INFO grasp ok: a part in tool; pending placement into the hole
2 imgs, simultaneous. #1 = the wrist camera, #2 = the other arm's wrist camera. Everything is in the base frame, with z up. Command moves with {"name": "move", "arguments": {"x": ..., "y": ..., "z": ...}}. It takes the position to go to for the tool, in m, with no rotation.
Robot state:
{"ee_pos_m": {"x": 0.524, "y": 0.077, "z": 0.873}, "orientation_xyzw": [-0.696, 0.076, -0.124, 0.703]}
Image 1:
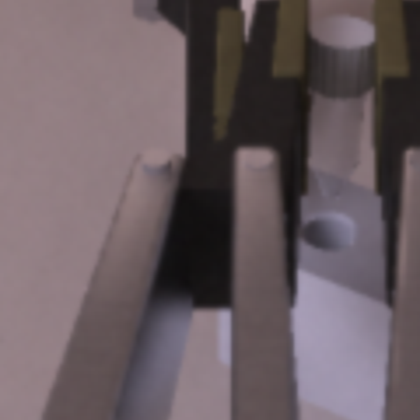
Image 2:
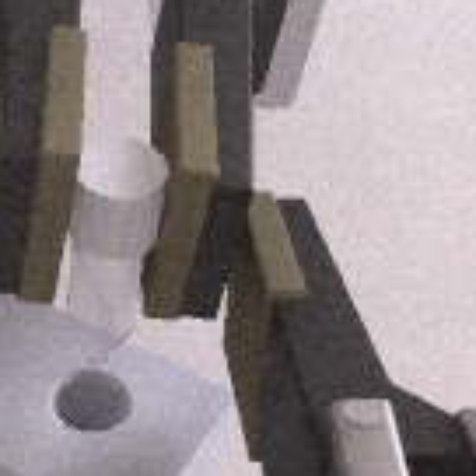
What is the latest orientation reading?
[-0.696, 0.076, -0.124, 0.703]
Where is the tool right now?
{"x": 0.524, "y": 0.077, "z": 0.873}
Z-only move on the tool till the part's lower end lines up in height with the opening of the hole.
{"name": "move", "arguments": {"x": 0.524, "y": 0.077, "z": 0.864}}
